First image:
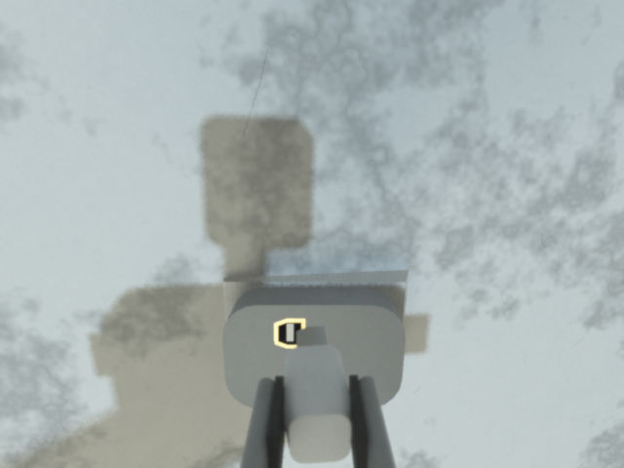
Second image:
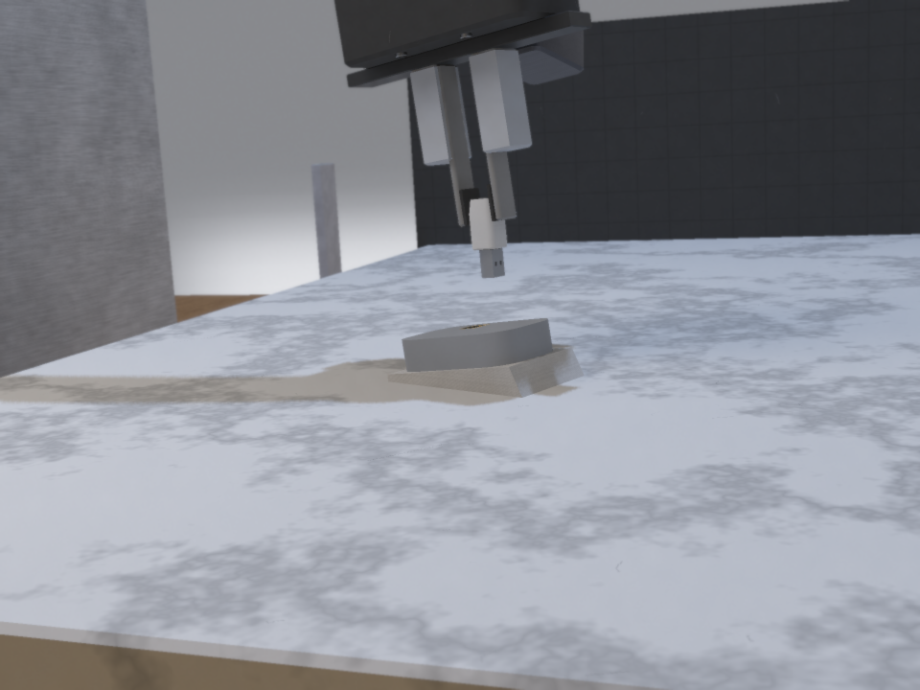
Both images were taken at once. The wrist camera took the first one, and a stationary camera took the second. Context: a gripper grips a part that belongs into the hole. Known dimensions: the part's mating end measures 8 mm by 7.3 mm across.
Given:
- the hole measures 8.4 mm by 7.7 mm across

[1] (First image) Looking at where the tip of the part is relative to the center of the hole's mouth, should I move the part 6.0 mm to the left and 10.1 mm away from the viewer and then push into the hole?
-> Not yet. Swing the part's tail end 3 deg to the left, pivoting on its leading end. Then make that move, and push it straight in.
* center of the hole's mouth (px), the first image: (289, 333)
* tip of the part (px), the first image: (310, 339)
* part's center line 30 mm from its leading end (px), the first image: (318, 426)
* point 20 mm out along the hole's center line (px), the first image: (285, 373)
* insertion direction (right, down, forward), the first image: [-0.01, -0.27, 0.96]
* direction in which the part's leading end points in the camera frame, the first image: [-0.07, -0.25, 0.97]
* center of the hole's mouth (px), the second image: (473, 326)
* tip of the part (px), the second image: (492, 277)
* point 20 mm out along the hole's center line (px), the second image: (466, 279)
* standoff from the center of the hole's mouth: 19.3 mm
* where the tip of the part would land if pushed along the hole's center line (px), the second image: (499, 322)
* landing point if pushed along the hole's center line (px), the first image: (310, 306)
